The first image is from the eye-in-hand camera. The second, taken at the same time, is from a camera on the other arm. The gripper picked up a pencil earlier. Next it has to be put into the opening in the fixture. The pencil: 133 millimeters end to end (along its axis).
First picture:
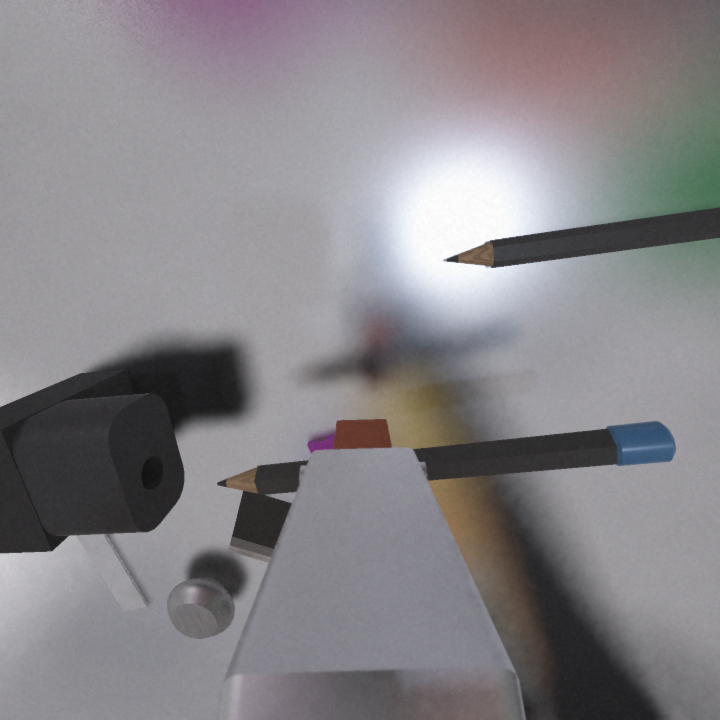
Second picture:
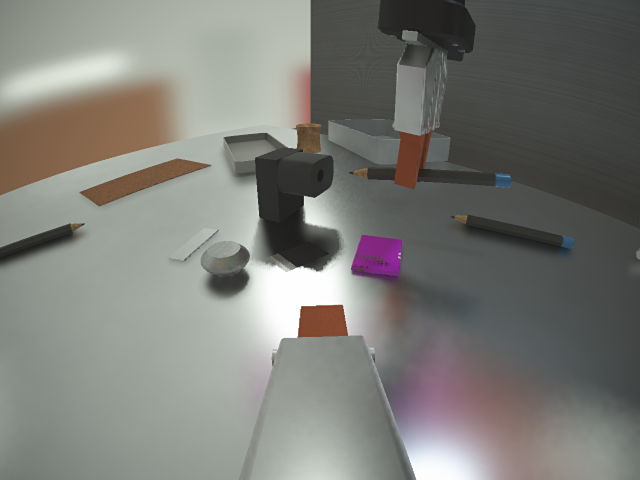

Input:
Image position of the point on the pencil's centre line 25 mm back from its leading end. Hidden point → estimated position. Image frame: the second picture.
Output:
(378, 173)
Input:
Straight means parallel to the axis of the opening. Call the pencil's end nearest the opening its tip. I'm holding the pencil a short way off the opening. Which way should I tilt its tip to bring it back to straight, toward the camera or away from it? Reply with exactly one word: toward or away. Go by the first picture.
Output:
toward
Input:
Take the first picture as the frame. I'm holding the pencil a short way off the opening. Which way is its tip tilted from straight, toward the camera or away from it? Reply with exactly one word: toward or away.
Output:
away
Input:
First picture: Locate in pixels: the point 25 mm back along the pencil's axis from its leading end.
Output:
(285, 477)
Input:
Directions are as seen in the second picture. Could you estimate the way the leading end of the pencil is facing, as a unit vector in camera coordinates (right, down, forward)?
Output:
[-0.93, -0.08, 0.35]
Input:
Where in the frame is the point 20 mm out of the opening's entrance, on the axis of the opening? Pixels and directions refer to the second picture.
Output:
(341, 178)
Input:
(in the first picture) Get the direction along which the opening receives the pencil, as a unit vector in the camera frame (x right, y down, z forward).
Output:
[-0.99, 0.09, 0.10]
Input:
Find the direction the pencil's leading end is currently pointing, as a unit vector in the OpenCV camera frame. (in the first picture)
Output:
[-0.96, 0.16, 0.22]
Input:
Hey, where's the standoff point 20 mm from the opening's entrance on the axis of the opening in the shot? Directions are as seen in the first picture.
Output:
(205, 469)
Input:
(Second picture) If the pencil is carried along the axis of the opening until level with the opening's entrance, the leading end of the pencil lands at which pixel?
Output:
(319, 168)
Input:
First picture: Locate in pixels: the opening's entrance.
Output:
(152, 473)
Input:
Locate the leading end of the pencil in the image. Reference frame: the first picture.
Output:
(218, 483)
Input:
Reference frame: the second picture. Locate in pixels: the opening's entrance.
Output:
(320, 175)
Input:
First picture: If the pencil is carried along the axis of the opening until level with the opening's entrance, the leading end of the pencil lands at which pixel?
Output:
(141, 488)
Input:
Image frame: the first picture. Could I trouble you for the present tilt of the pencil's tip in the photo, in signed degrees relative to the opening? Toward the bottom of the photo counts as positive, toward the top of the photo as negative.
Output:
+2°
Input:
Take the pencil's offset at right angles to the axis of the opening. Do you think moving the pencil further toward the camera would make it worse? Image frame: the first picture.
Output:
Yes
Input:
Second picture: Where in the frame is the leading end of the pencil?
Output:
(349, 172)
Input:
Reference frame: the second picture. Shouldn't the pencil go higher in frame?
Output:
No
